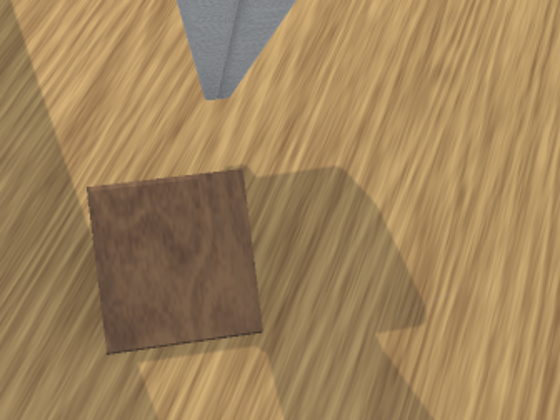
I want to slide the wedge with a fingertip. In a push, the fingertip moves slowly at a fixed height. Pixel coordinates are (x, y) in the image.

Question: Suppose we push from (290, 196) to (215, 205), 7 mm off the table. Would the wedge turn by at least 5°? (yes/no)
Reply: yes
